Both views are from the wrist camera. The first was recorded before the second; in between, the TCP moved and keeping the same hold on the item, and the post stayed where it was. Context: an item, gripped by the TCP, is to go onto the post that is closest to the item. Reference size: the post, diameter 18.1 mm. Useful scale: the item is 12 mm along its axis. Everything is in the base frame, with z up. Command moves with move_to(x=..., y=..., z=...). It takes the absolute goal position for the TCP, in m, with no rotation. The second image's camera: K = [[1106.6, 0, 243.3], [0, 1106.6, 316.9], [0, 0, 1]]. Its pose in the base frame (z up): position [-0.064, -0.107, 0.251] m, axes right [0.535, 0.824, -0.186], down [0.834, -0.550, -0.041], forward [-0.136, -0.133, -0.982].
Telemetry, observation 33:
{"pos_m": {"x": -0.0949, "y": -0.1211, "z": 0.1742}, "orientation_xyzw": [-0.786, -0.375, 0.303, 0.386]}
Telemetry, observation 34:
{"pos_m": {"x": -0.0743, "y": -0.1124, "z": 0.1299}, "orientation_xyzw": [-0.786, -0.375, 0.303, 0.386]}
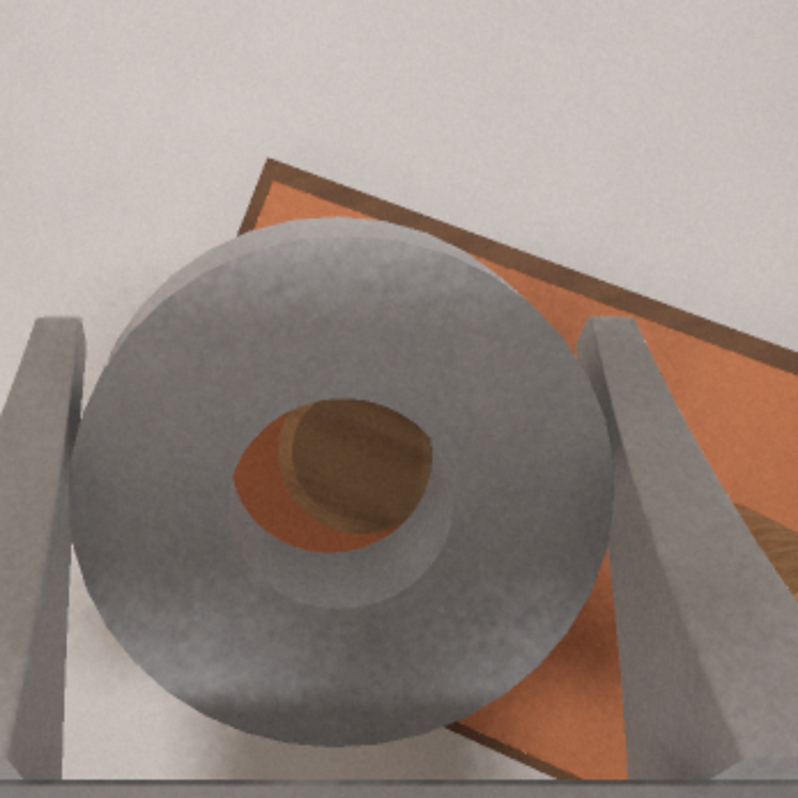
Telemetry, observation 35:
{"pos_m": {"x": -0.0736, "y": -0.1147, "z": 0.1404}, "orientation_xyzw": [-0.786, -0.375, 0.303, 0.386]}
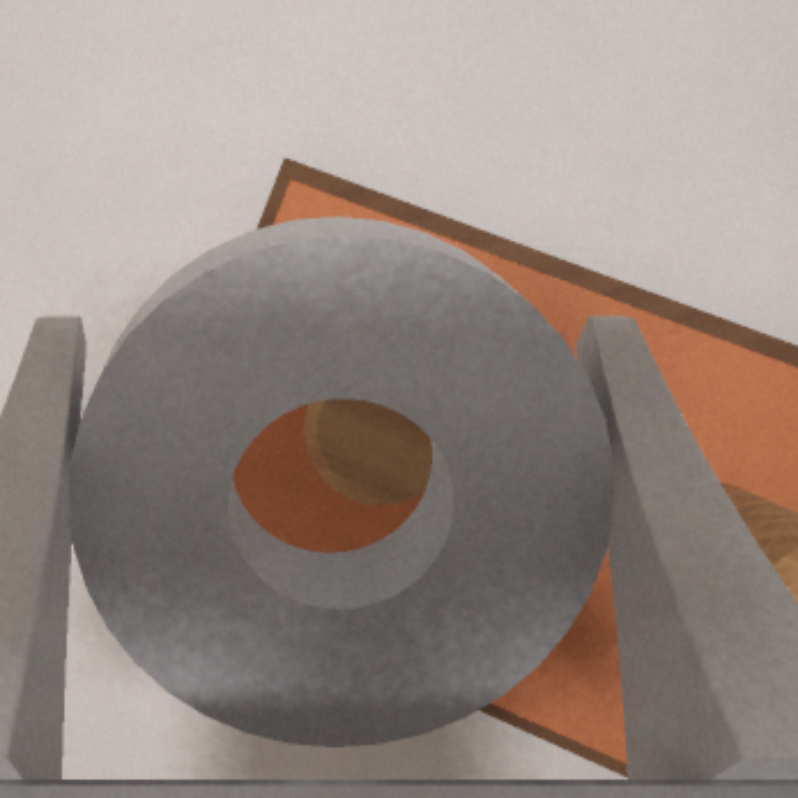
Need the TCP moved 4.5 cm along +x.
move_to(x=-0.0286, y=-0.1147, z=0.1404)
